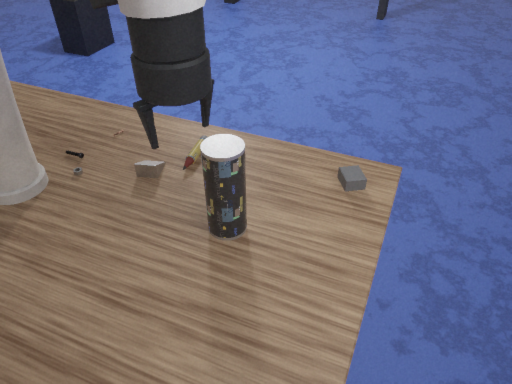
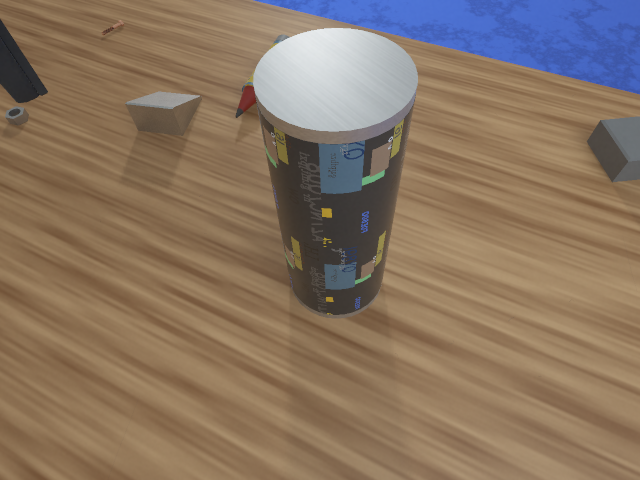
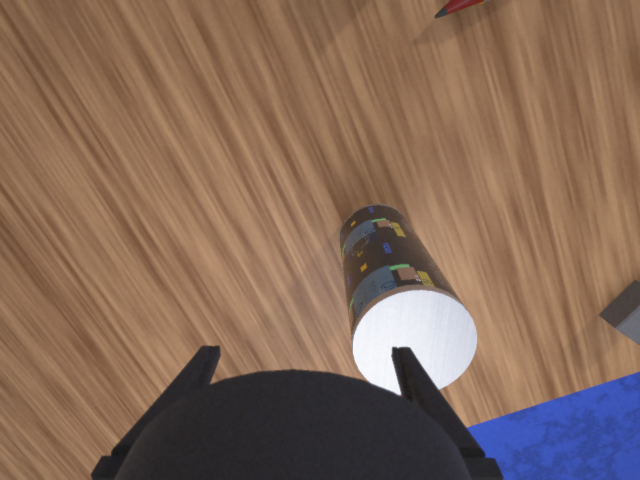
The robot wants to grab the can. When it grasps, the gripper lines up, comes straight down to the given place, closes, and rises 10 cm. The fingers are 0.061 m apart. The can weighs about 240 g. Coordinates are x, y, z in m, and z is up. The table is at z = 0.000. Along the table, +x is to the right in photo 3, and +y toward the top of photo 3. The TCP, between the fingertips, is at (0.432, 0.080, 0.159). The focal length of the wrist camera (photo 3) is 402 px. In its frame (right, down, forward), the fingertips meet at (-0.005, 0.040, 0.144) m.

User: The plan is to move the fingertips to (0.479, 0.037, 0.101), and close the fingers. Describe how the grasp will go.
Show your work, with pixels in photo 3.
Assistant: Open fingertips: (341, 352) and (456, 353)
Their height above the table: 0.101 m
Way in: clear.
The fingers overlap it by 0.033 m from their tips.
They meet a corner or a slope.
That's too steep for friction to hold.
Answer: It slips out as the fingers close.
